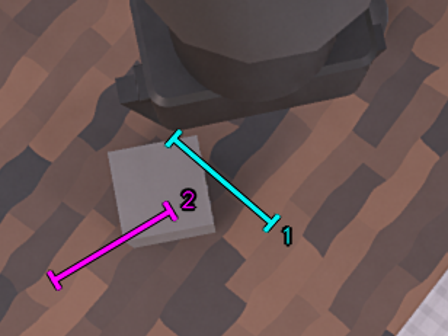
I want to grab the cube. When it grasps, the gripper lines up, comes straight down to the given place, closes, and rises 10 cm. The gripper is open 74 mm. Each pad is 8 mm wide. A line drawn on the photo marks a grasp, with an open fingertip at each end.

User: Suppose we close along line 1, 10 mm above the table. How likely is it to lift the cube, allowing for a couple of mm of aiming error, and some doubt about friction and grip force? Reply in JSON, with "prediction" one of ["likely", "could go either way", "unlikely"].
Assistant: {"prediction": "unlikely"}
